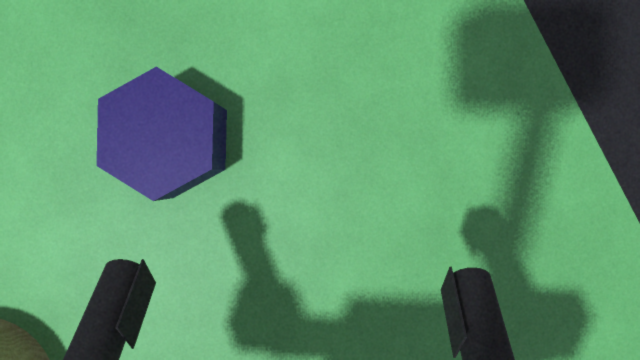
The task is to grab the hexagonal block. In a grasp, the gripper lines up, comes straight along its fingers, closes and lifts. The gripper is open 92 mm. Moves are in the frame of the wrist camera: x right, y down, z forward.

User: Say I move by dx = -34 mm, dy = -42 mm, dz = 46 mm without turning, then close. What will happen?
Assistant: A finger hits the hexagonal block on the way in.
